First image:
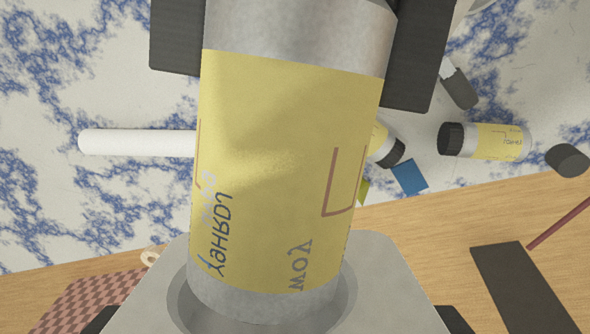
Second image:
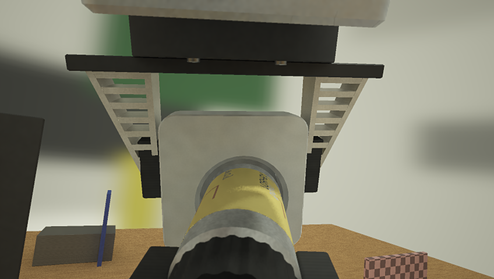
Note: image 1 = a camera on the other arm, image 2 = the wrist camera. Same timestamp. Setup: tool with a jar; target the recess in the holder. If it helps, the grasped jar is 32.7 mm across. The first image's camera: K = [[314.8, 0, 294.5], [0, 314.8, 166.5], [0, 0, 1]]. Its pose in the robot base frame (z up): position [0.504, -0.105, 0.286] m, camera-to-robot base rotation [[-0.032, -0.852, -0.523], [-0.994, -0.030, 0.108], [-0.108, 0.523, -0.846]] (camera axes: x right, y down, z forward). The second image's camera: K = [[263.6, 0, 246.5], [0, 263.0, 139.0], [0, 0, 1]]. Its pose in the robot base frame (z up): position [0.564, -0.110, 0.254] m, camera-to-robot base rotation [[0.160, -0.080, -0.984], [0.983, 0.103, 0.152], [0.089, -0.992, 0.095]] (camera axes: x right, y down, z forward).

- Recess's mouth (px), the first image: (264, 277)
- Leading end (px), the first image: (262, 276)
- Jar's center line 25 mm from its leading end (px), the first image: (278, 170)
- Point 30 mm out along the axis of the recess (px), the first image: (261, 152)
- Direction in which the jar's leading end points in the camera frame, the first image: [-0.16, 0.95, 0.28]
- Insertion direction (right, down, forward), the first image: [0.00, 0.96, 0.26]
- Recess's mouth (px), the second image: (242, 201)
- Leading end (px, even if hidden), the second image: (243, 197)
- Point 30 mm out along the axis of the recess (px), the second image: (252, 238)
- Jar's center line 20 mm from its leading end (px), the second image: (241, 219)
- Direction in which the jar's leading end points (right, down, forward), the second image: [0.03, -0.19, 0.98]
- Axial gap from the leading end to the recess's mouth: 2.4 mm
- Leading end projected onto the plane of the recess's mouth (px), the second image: (243, 195)
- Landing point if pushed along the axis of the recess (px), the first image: (262, 285)
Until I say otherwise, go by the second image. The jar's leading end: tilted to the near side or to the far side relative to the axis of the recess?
Far side
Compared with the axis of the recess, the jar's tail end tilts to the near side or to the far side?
Near side
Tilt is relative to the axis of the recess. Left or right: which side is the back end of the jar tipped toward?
Left
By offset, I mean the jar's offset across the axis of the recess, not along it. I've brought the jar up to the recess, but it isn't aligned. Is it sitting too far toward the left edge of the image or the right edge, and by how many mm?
The right edge, 0.9 mm
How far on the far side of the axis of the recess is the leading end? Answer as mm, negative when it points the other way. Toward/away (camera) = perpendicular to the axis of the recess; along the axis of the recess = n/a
-2.8
